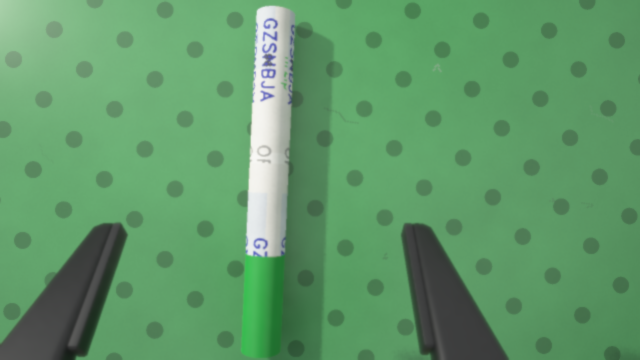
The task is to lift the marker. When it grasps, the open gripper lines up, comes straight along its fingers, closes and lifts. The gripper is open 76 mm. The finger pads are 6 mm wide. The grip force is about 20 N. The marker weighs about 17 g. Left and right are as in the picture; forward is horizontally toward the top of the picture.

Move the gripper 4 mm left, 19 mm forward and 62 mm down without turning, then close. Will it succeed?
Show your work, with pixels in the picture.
Open fingertips: (179, 168) and (361, 169)
Their height above the table: 7 mm
Way in: clear.
The fingers overlap it by 18 mm from their tips.
Width at the pads: 15 mm
Once gripped, the pads press on it head-on.
Weight: about 17 g
Center of mass: (268, 182)
The pads can hold that.
Answer: Yes.

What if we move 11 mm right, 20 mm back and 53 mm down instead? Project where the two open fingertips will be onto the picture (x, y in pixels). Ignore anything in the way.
(210, 265) and (401, 264)

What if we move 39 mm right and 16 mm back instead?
(268, 285) and (542, 284)
